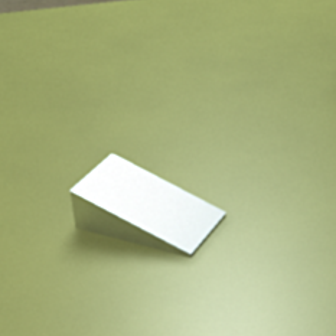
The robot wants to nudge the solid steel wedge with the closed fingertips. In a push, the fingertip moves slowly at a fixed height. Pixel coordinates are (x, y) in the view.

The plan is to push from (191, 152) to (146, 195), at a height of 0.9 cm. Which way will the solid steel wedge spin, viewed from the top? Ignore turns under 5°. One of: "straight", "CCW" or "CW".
straight
